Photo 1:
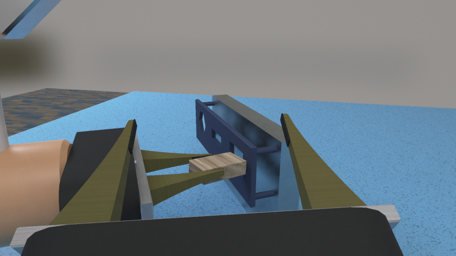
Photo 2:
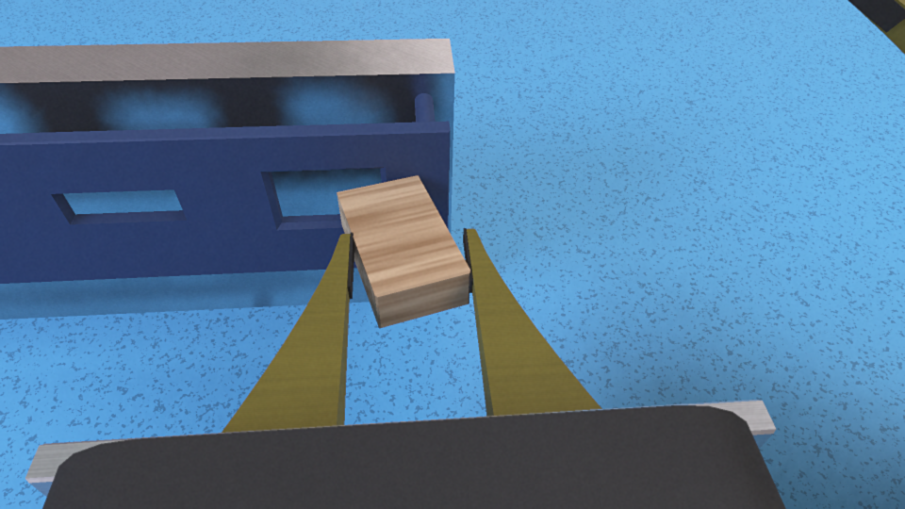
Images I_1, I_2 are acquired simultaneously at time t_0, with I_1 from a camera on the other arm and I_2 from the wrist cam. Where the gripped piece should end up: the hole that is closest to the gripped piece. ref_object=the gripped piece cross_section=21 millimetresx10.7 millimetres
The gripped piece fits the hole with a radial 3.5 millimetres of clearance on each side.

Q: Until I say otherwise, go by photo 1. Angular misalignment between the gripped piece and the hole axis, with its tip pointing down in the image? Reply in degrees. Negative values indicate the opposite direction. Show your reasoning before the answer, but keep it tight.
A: Tip at (238, 162)
30 mm back along its center line: (204, 170)
If it were straight, that would be at (200, 168)
The difference has a component of 2.4 px down in the image
At about 1.38 px/mm, that's 2.4 / 1.38 = 1.7 mm
Its back end leans asin(1.7 / 30) = 3° that way, so its tip points up in the image
=> -3
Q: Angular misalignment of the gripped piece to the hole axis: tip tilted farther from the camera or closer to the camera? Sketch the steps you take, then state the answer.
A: If it were straight, the gripped piece would be seen about 70° from end-on
It's seen about 55° from end-on
Its back end leans 70 - 55 = 15° closer to the camera, so its tip points farther from the camera
=> farther
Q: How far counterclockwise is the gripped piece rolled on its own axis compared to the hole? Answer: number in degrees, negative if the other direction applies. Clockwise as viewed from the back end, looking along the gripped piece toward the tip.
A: 0
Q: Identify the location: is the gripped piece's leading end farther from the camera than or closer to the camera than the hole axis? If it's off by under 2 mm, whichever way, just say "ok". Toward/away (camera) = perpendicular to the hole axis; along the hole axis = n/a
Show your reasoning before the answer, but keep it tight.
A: Photo 1: tip at (238, 162), hole at (235, 158)
Photo 2: tip at (379, 199), hole at (328, 200)
Let g be the gap along the axis, d the offset away from photo 1's camera, and s the offset downward in photo 1
s ≈ 3.7 mm
In photo 1 it looks -1.3 mm out along the axis: 0.94 g + 0.33 d = -1.3
In photo 2 it looks 12.6 mm across the axis (right is positive): -0.8 d + 0.6 s = 12.6
Solving: g = 3.2 mm, d = -13.0 mm
=> closer
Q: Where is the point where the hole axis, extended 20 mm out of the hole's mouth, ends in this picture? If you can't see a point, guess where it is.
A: (212, 161)
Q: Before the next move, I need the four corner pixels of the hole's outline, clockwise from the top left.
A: (229, 142), (242, 154), (241, 175), (229, 161)
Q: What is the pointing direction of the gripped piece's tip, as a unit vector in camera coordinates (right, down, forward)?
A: [0.81, -0.12, 0.58]
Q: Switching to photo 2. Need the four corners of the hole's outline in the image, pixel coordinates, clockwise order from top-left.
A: (267, 175), (380, 171), (384, 222), (281, 226)
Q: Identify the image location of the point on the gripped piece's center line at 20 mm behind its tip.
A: (401, 249)
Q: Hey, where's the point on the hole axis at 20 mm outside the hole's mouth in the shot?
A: (323, 255)
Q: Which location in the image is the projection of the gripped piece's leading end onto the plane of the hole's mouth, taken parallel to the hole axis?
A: (379, 191)
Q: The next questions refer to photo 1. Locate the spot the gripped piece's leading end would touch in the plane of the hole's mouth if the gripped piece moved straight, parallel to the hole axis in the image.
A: (241, 162)
